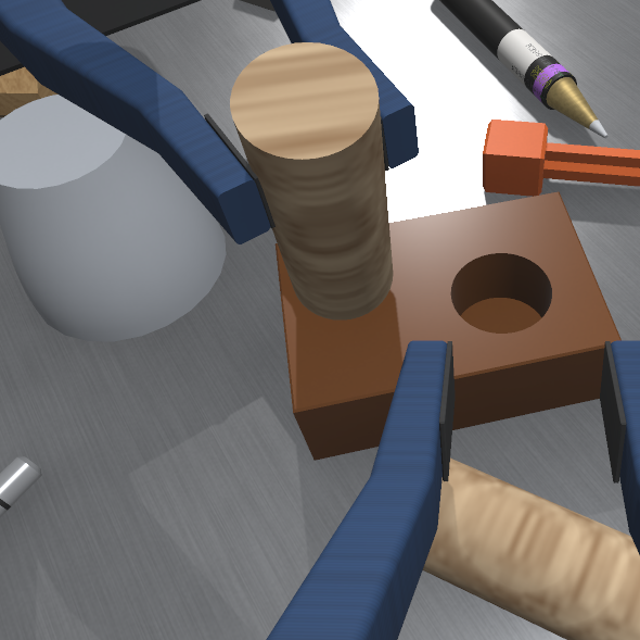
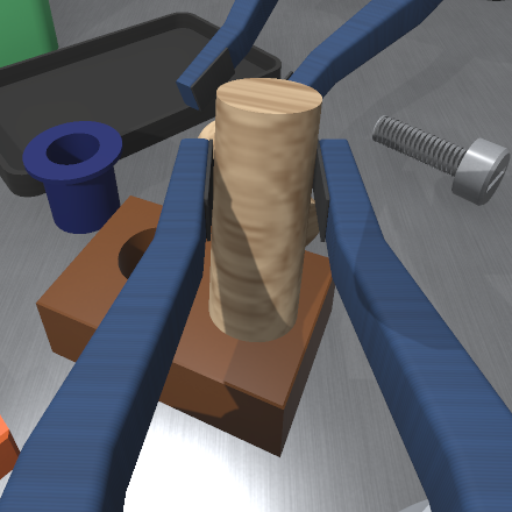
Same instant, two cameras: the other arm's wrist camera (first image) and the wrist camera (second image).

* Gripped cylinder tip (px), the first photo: (342, 274)
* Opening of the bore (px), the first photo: (501, 291)
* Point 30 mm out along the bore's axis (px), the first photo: (503, 193)
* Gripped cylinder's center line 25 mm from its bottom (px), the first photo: (329, 211)
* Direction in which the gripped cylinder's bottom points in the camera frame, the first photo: [-0.06, 0.40, 0.91]
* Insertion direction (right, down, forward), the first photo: [0.02, 0.58, 0.82]
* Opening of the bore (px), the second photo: (157, 255)
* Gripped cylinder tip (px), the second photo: (252, 309)
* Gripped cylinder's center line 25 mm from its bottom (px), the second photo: (259, 222)
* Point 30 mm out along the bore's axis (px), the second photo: (146, 174)
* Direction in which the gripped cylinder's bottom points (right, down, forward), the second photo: [-0.04, 0.92, 0.39]
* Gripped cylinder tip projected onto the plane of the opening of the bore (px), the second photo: (252, 321)
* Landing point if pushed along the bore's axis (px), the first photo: (346, 288)
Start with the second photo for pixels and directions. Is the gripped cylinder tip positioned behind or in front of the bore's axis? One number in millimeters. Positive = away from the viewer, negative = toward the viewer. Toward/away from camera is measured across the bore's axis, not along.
-24.4
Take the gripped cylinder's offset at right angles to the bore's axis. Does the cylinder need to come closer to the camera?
No.
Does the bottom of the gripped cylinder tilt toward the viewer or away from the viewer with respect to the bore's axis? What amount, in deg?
11 deg toward
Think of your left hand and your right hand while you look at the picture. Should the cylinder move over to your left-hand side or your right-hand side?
It should move over to the left-hand side.
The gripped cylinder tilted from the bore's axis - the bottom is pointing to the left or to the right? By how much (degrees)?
4 deg left
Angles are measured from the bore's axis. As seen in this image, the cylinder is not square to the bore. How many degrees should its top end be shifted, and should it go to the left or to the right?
4 degrees, to the left
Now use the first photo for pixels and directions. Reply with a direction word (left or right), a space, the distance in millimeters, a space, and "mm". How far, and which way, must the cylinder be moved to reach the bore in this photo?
right 33.8 mm
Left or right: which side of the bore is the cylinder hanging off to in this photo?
left
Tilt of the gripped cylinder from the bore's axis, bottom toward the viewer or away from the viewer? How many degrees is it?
12 deg away
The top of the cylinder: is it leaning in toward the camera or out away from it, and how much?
In toward the camera, 12 degrees
